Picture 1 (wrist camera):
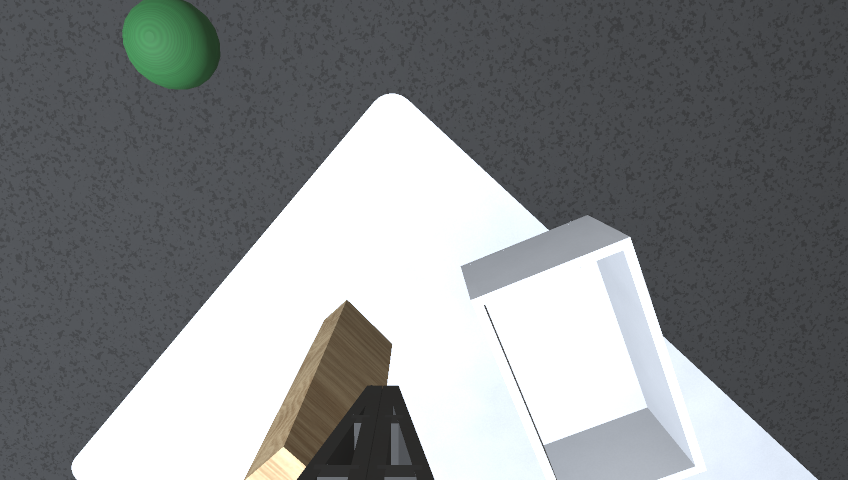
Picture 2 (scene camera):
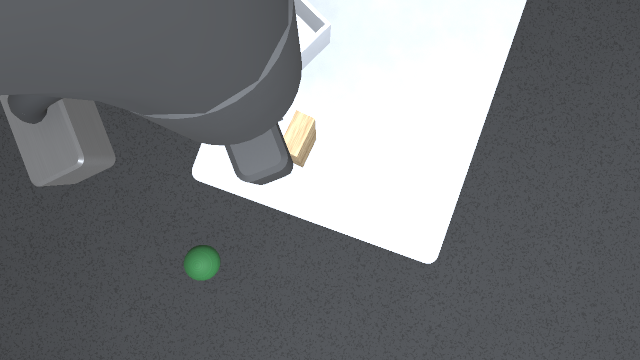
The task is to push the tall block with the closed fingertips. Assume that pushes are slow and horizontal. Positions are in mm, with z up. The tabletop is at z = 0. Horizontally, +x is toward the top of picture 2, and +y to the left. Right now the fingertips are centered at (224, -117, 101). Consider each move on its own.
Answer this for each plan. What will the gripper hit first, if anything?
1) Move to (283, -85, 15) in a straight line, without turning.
The tray
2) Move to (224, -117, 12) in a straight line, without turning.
The tall block
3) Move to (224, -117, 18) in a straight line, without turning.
The tall block
